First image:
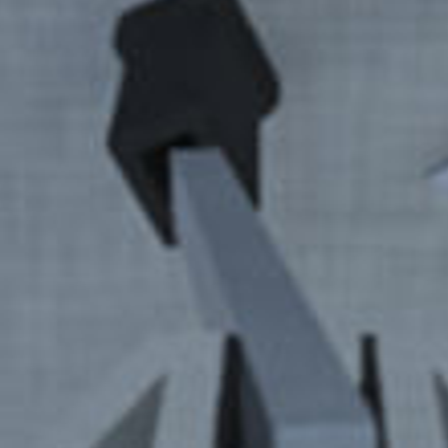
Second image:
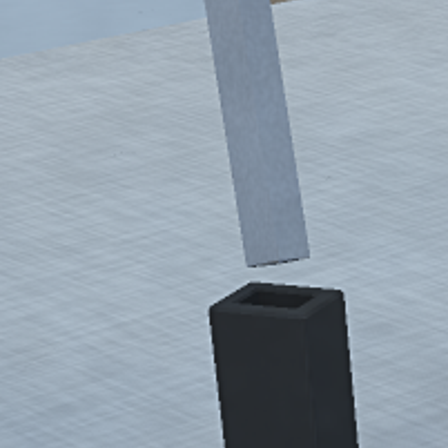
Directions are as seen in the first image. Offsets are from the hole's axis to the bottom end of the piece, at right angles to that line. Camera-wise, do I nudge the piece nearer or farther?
farther
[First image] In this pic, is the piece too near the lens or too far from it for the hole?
Too near
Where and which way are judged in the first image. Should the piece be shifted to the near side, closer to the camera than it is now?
No
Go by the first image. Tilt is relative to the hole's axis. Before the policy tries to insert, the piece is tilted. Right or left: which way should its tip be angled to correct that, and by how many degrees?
Right, 6 degrees
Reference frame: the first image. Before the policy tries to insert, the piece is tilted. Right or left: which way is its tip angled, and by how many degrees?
Left, 6 degrees
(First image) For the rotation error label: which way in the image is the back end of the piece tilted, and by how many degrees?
Right, 6°
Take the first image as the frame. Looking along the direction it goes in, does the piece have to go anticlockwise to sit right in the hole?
Yes
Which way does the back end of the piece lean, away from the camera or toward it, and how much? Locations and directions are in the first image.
Toward the camera, 19 degrees.
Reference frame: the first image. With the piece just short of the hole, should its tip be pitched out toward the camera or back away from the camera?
Out toward the camera
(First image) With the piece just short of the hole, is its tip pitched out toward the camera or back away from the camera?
Back away from the camera
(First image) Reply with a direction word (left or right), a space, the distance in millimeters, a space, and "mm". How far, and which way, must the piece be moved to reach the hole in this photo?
left 1.4 mm
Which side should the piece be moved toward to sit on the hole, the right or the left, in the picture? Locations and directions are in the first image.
left
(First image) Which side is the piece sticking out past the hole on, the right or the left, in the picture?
right
